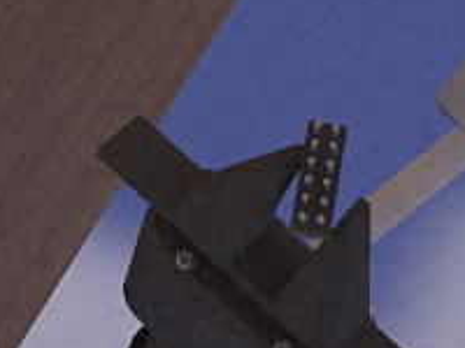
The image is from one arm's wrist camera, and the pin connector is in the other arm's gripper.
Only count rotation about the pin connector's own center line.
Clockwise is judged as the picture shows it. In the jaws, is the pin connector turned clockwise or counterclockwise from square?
Counterclockwise
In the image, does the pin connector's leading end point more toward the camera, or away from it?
Toward
